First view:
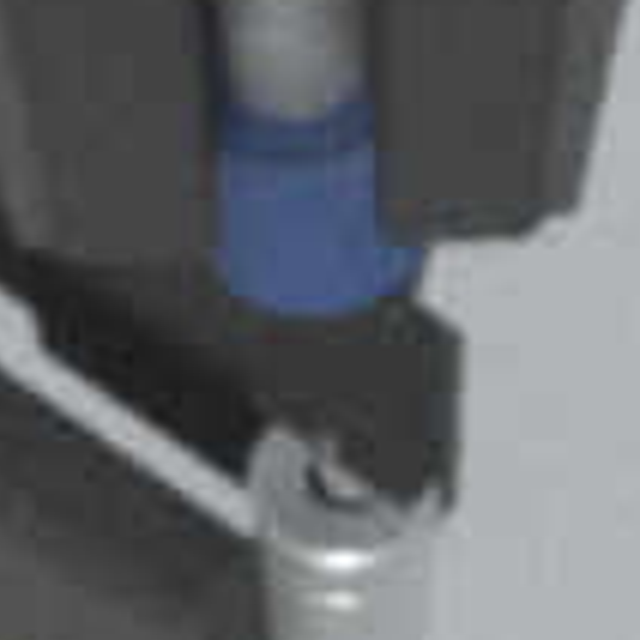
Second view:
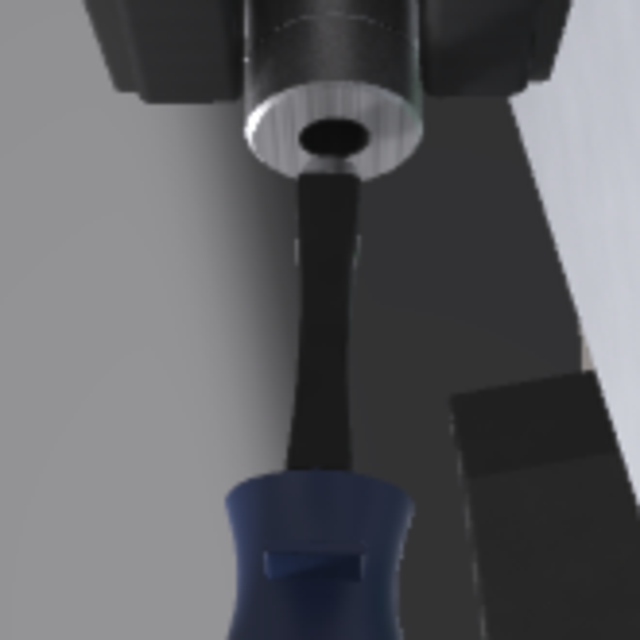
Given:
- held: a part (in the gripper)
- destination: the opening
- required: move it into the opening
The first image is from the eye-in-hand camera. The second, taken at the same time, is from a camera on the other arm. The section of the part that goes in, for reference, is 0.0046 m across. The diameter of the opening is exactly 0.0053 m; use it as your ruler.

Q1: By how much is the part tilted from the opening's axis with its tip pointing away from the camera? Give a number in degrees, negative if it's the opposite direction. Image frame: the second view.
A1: 4

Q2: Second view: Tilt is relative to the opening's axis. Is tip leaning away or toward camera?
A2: away
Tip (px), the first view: x=353, y=472
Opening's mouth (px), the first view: x=344, y=476
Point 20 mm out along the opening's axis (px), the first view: x=345, y=304
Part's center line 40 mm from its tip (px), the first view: x=298, y=65
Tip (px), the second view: x=330, y=173
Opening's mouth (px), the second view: x=334, y=138
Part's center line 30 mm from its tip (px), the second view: x=318, y=532
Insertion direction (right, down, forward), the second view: [-0.03, -0.97, 0.24]
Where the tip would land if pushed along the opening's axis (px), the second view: x=329, y=147
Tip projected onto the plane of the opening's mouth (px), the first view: x=353, y=489

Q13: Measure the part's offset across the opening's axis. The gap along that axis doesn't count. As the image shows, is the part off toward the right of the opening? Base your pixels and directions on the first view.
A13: Yes

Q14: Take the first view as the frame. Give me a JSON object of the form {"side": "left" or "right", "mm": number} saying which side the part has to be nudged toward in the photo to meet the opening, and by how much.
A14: {"side": "left", "mm": 0.6}
